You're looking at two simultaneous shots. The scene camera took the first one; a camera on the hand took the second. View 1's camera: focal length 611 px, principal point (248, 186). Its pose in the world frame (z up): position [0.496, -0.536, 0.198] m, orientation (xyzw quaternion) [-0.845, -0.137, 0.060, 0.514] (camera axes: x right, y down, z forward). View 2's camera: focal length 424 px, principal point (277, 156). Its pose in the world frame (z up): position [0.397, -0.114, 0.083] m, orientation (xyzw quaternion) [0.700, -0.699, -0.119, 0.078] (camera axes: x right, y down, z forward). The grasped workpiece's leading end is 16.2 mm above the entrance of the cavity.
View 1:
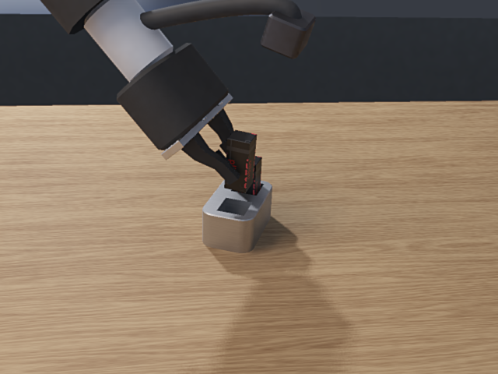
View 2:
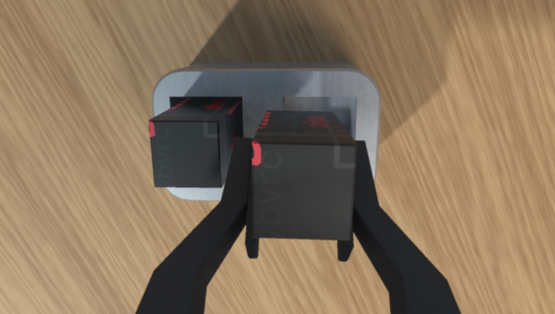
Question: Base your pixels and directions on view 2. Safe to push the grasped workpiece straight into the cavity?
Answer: Not yet. Tilt the grasped workpiece's rear end 3° toward the bottom of the picture, pivoting on its tip. Shift the grasped workpiece 6 mm to the right. Then guide it straight in.
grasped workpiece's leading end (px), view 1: (238, 185)
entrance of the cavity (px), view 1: (234, 206)
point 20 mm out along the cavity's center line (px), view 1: (235, 184)
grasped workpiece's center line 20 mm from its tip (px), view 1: (240, 164)
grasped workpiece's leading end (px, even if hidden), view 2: (298, 143)
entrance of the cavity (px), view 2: (318, 133)
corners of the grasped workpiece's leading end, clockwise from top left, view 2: (268, 111), (331, 112), (328, 173), (267, 172)
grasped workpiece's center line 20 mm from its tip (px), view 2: (300, 160)
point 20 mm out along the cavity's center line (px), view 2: (321, 149)
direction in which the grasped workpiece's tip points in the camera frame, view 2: [0.03, -0.23, 0.97]
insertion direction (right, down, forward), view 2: [0.06, -0.28, 0.96]
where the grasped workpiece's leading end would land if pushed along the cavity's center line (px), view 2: (299, 130)
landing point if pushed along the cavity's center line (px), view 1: (237, 203)
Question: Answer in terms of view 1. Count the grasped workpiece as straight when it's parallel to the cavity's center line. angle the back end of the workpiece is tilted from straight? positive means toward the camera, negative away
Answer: +2°
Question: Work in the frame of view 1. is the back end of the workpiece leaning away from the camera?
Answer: no
